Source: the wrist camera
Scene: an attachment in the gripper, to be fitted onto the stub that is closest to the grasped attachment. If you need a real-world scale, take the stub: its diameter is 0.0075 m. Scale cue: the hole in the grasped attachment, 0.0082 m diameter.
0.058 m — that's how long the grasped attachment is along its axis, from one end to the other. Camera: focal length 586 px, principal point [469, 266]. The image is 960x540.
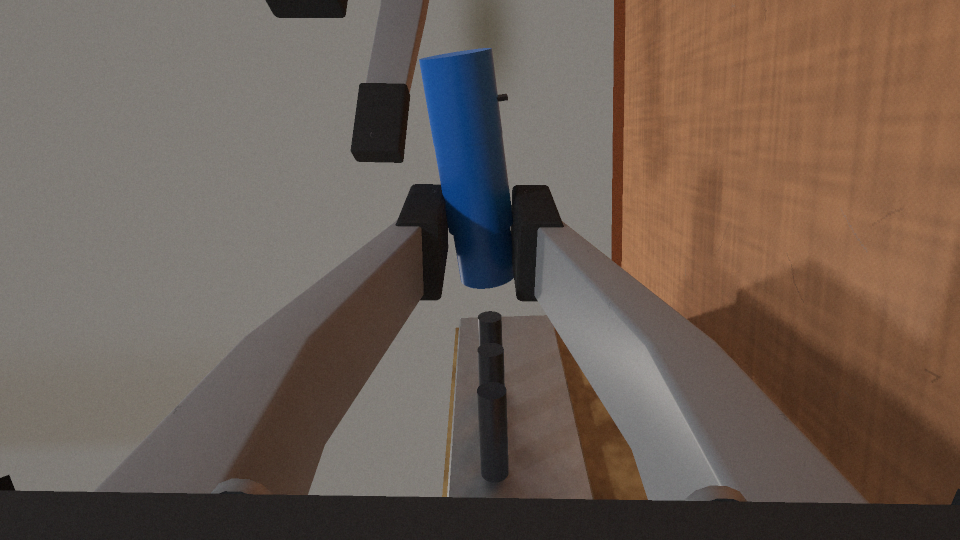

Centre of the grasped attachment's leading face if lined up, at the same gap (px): [487, 279]
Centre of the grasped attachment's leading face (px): [488, 277]
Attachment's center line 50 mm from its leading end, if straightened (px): [481, 85]
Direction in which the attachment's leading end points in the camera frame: [0.15, 0.91, 0.38]
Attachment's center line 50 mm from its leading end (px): [460, 87]
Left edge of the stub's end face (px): [477, 350]
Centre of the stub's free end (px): [490, 349]

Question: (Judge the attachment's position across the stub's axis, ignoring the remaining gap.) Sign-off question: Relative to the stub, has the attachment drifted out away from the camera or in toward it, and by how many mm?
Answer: Out away from the camera, 1.3 mm

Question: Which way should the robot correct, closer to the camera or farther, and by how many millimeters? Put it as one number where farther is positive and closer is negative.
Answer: -1.3 mm

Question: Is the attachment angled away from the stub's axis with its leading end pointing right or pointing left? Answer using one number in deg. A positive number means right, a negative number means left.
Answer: +5.8

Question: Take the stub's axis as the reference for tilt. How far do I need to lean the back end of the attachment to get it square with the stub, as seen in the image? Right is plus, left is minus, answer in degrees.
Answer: 5.8°
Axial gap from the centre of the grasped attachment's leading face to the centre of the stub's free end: 22.1 mm
